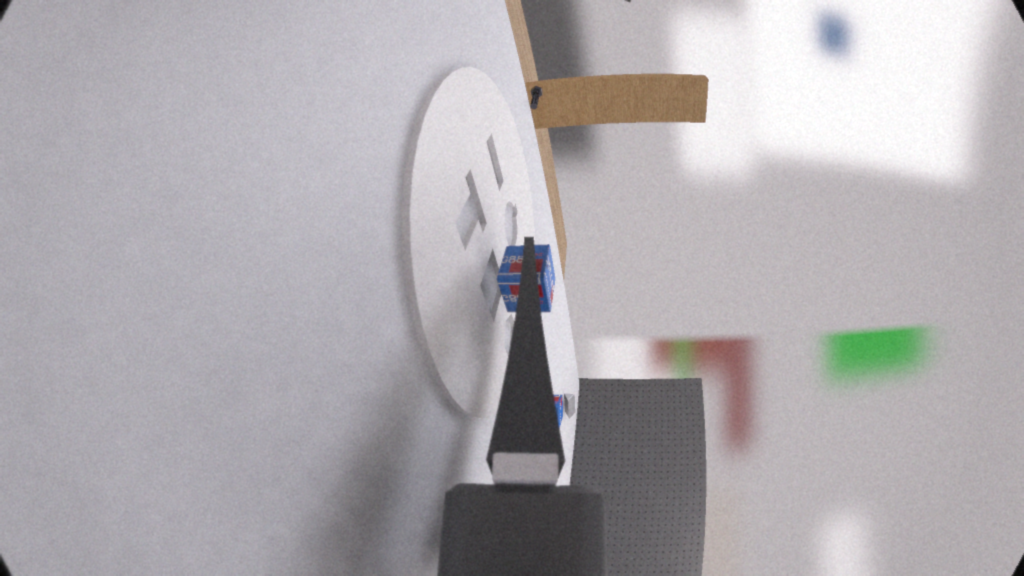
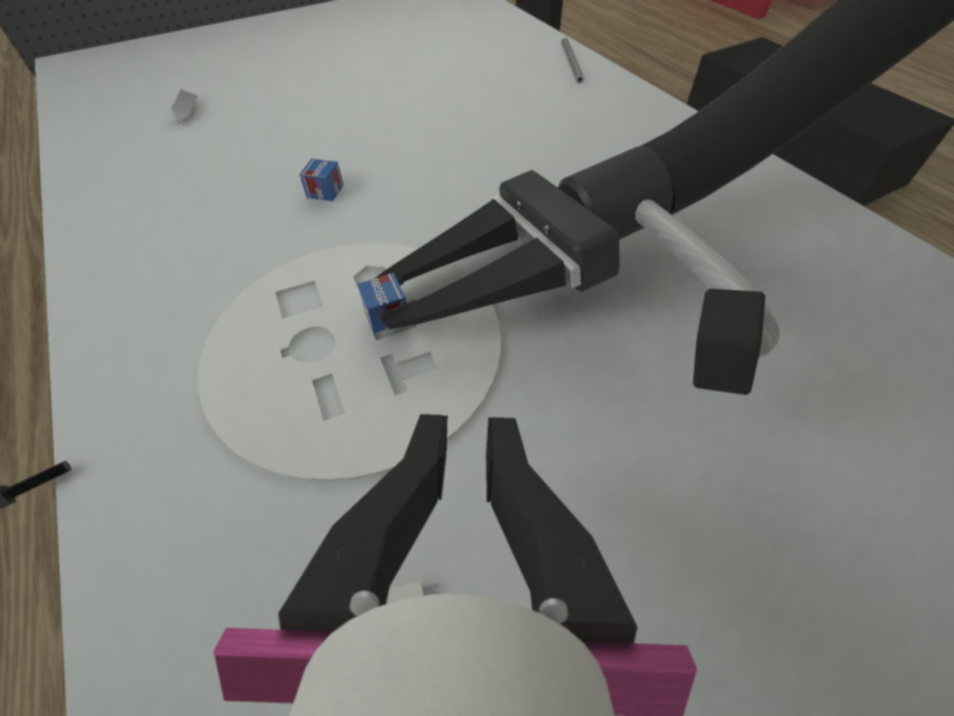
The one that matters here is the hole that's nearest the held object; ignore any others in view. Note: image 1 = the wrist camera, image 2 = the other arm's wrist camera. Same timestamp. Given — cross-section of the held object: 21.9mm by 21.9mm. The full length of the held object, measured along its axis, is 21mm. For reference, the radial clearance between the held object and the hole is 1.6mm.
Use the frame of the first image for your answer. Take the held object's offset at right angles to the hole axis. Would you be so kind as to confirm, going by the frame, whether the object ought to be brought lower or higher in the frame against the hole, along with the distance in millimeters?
Lower, 2.8 mm
